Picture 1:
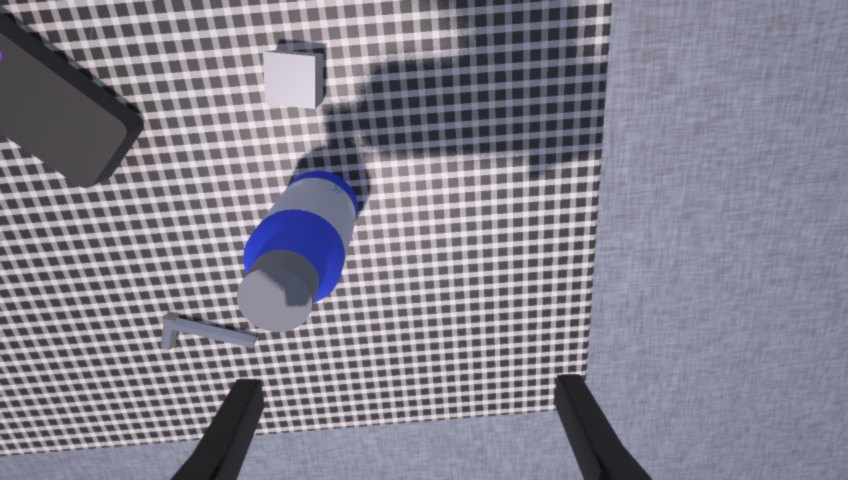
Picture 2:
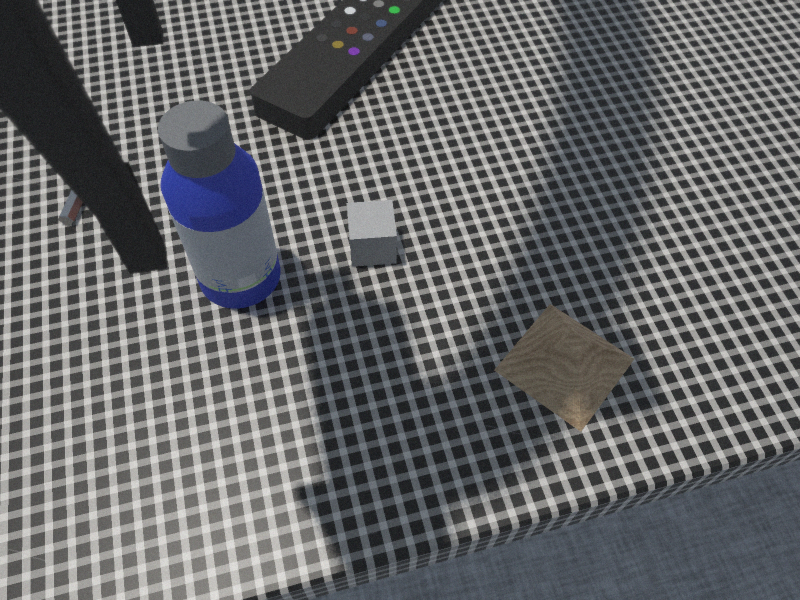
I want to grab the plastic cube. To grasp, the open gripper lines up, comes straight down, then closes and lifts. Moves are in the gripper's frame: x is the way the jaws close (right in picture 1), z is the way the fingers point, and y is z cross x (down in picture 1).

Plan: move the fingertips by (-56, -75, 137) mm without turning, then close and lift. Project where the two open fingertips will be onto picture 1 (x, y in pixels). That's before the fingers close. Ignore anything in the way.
(204, 82) and (383, 83)

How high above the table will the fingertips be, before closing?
14 mm

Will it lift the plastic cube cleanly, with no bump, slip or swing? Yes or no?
Yes

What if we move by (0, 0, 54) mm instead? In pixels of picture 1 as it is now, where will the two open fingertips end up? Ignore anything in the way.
(299, 300) and (518, 298)

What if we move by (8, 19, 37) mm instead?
(315, 366) and (542, 363)

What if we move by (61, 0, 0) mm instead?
(465, 389) and (750, 385)

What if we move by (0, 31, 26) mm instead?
(292, 412) and (526, 408)

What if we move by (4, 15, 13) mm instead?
(292, 401) and (551, 397)

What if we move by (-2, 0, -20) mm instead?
(233, 445) and (568, 439)
